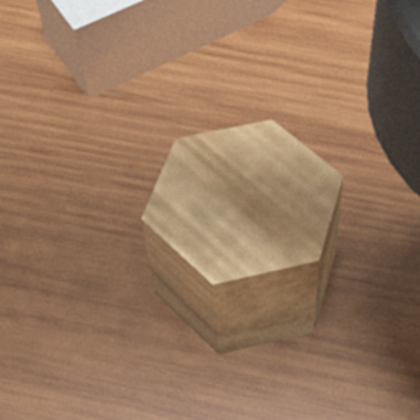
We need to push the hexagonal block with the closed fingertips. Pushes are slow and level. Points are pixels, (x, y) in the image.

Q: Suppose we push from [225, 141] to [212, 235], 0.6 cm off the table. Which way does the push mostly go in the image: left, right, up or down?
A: down

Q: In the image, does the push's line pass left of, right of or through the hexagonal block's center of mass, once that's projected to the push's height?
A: Left of it

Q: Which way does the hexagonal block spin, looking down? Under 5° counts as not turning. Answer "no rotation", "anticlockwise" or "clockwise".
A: anticlockwise
